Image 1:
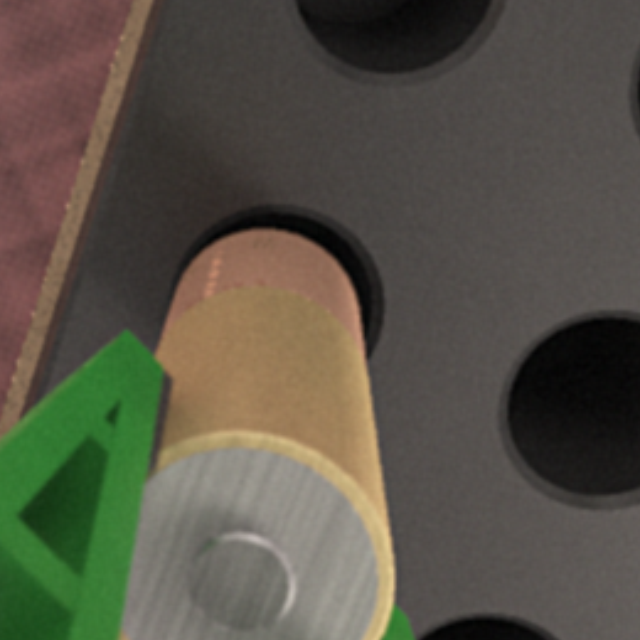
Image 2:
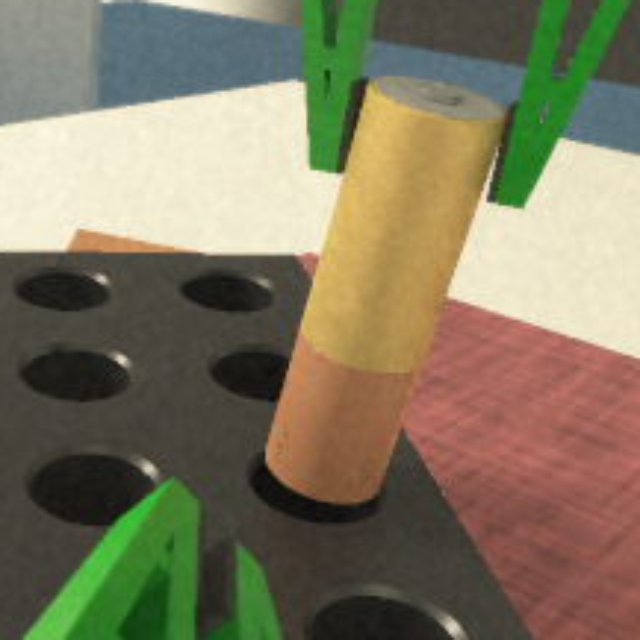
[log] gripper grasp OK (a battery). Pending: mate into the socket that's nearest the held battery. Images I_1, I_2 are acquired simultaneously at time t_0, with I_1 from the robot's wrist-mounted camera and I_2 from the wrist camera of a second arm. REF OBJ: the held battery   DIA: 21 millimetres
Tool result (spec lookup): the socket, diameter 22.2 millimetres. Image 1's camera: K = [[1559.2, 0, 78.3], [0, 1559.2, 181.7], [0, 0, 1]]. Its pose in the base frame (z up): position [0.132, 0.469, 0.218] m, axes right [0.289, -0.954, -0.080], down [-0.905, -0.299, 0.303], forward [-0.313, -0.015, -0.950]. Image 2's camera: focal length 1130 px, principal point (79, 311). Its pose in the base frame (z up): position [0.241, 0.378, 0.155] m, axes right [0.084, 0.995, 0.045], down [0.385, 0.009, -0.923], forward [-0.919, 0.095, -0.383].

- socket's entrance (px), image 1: (276, 308)
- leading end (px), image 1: (264, 319)
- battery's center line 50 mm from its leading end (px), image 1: (250, 475)
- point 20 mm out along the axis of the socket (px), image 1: (288, 369)
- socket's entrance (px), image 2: (315, 481)
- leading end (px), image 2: (322, 468)
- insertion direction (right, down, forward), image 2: [-0.05, 0.89, 0.45]
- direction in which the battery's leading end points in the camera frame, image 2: [-0.15, 0.87, 0.47]
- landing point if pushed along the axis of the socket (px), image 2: (320, 478)
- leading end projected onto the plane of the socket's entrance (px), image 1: (263, 313)
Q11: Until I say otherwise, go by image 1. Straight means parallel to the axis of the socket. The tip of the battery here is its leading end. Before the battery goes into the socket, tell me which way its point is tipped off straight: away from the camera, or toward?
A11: Away
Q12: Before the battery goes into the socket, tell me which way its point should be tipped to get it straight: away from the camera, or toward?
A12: Toward
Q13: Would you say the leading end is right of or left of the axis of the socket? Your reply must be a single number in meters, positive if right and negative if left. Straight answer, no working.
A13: -0.0015
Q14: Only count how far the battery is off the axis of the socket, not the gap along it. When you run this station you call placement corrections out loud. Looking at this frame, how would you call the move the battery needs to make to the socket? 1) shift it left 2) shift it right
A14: 2
